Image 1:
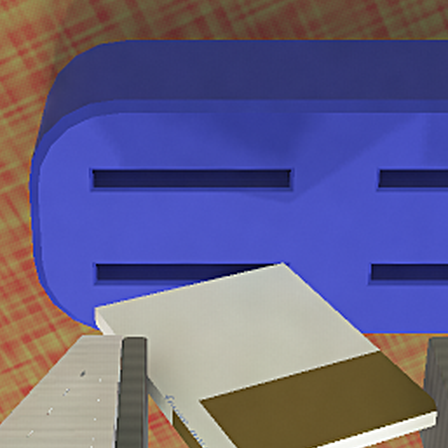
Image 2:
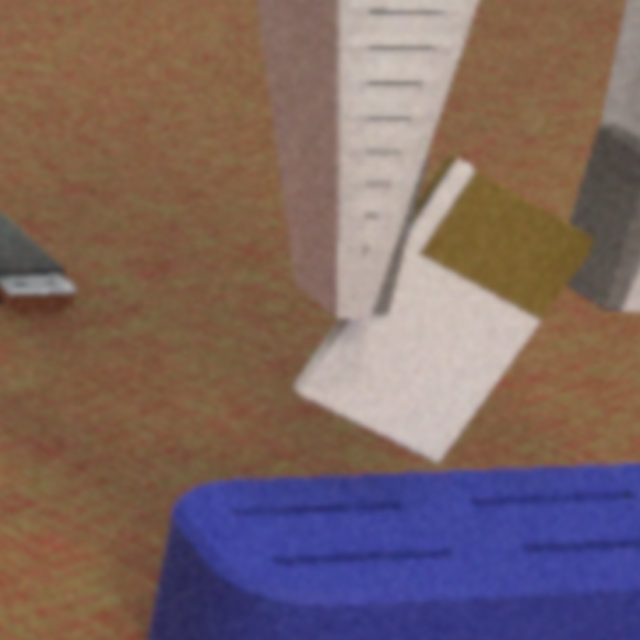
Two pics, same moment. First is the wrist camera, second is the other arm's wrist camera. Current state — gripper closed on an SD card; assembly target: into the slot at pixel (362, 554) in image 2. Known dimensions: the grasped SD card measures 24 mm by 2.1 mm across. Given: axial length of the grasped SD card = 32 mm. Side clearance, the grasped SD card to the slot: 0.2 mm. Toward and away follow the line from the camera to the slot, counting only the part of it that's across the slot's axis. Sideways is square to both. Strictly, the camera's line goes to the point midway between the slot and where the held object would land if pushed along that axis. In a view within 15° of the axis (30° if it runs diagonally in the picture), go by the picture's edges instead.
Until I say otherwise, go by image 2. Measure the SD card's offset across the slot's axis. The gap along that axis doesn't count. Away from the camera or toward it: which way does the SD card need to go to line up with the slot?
toward
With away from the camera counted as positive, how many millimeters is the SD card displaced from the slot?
5.5 mm
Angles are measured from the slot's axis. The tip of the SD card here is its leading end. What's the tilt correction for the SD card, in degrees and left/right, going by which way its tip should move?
21° right
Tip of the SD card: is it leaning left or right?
Left.
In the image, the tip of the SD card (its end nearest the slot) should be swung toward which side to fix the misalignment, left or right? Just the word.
right
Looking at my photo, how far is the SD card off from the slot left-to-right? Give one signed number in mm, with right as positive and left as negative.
-3.6 mm
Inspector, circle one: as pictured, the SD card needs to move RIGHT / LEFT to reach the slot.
Right
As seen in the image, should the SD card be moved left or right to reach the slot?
Right
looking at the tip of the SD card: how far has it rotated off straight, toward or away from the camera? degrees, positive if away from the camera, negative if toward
-14°
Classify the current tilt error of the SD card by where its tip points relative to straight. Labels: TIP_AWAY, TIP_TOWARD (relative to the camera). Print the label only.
TIP_TOWARD
